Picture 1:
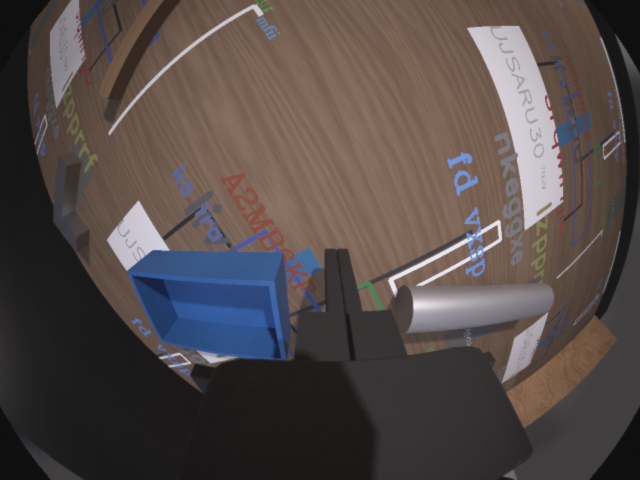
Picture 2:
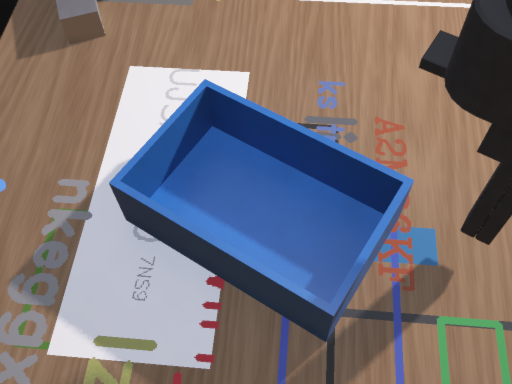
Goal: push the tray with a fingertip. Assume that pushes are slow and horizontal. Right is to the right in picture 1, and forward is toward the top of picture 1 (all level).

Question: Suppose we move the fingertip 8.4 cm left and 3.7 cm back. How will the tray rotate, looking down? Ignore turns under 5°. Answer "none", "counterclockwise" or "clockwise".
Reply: none
